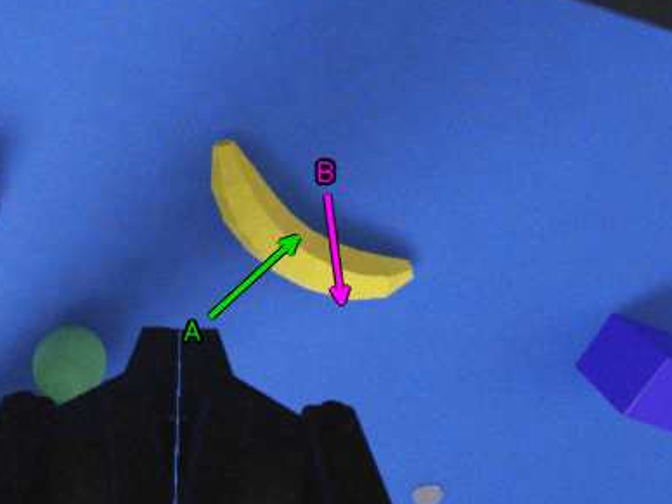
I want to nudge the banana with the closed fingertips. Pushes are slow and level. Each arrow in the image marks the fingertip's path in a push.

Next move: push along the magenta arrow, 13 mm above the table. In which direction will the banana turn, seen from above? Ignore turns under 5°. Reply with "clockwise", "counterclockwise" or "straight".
clockwise
